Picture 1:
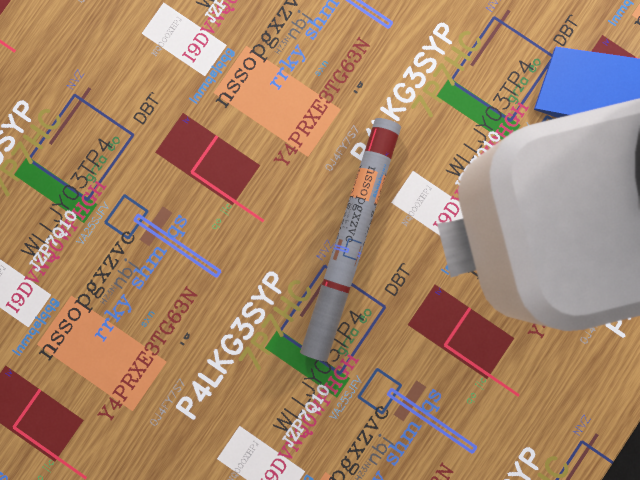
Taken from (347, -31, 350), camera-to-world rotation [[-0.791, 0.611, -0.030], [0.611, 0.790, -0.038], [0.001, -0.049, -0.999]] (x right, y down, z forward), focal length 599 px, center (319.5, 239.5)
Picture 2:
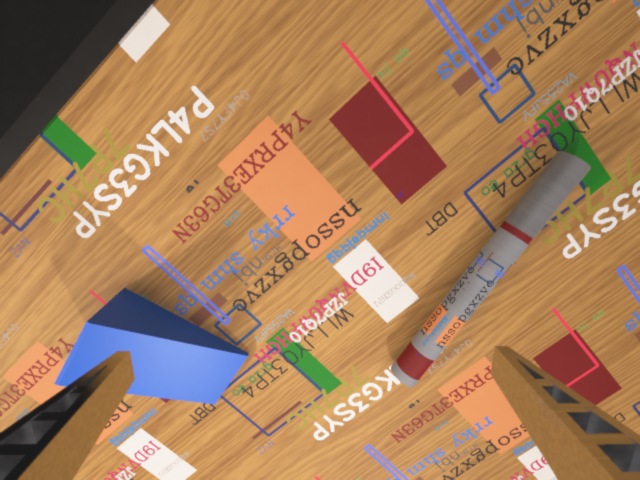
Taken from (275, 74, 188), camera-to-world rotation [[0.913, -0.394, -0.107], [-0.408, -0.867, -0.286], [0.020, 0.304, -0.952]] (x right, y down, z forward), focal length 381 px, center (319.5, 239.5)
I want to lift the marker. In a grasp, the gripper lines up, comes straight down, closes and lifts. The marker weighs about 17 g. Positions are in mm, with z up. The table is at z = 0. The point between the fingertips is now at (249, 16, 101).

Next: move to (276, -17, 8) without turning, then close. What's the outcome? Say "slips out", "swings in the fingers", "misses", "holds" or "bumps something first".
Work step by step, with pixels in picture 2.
Open fingertips: (293, 285) and (479, 283)
Their height above the table: 8 mm
Way in: a finger hits the marker at (488, 281).
Answer: bumps something first

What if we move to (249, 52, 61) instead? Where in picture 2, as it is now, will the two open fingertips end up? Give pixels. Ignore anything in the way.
(126, 211) and (411, 209)

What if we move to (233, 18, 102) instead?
(73, 386) and (436, 380)
